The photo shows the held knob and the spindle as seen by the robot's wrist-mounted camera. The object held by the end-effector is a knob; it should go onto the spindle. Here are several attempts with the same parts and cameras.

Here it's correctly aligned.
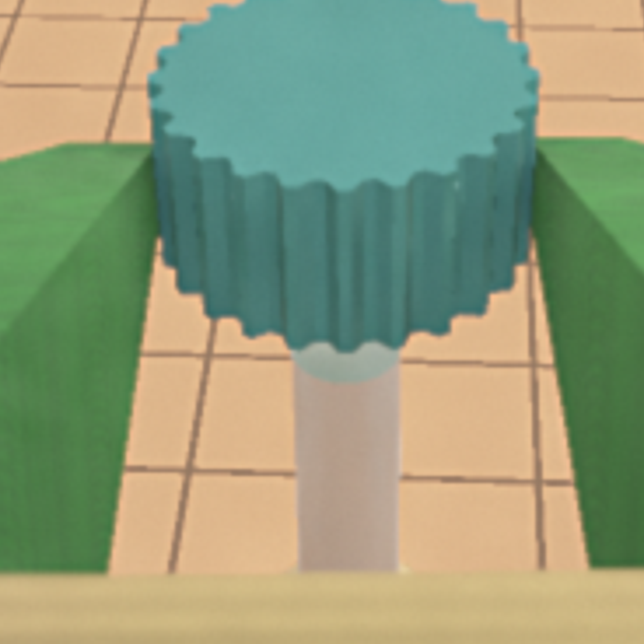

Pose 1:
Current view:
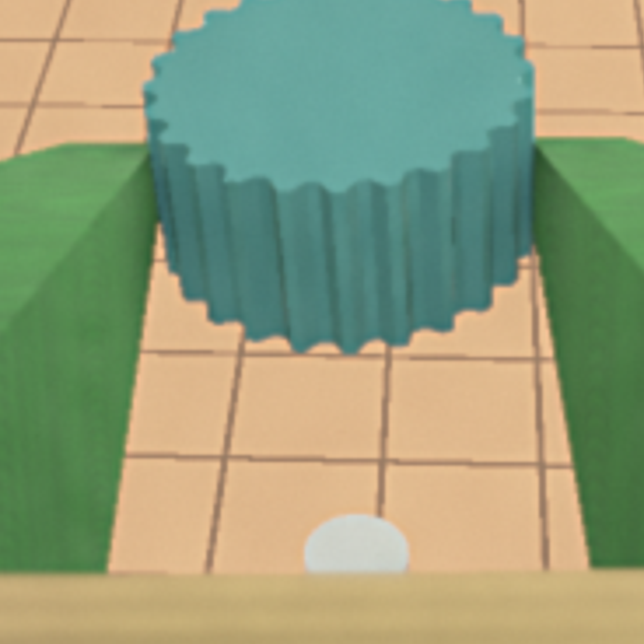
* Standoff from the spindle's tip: 28.6 mm

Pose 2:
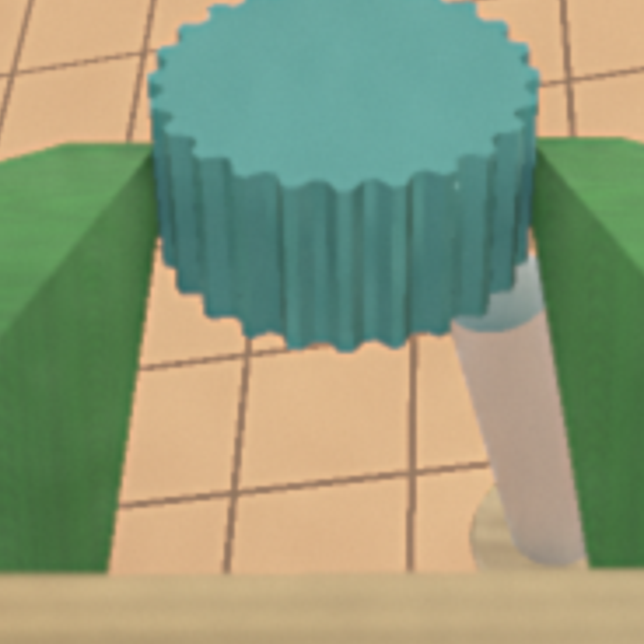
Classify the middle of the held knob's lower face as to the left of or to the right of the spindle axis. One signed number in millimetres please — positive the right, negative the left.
-9.1
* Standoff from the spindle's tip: 8.3 mm

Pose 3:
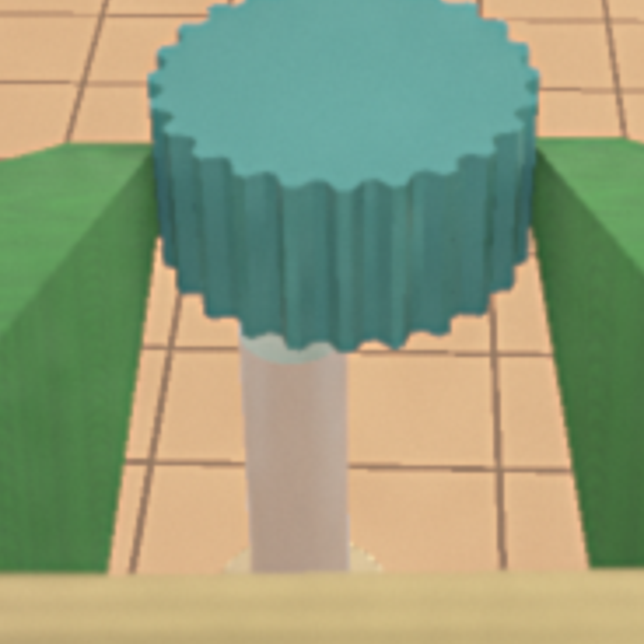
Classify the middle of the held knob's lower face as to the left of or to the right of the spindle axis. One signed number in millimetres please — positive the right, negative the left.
3.9
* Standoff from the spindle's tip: 10.2 mm

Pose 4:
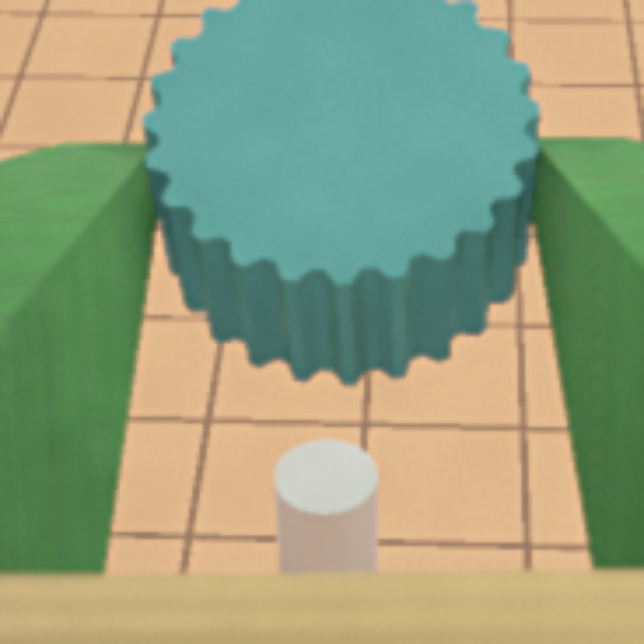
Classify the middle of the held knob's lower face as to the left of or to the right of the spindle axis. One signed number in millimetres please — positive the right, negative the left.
2.1
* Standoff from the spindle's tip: 24.1 mm
